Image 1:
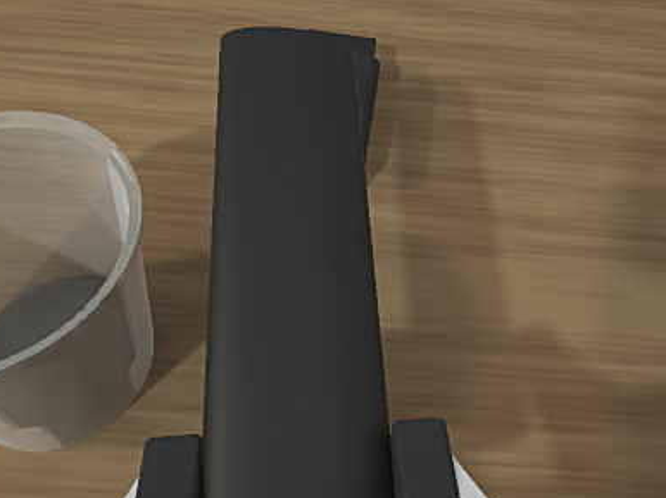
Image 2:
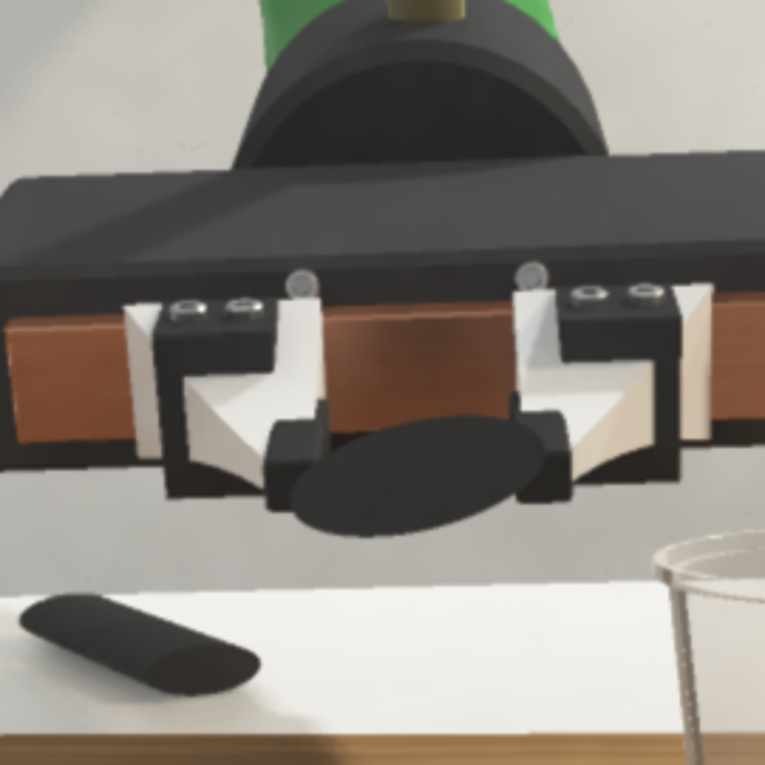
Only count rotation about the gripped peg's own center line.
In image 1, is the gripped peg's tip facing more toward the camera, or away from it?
away
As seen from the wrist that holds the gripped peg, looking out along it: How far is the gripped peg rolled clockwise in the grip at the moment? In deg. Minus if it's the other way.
11
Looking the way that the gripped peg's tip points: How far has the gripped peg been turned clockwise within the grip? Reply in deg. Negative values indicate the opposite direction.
11
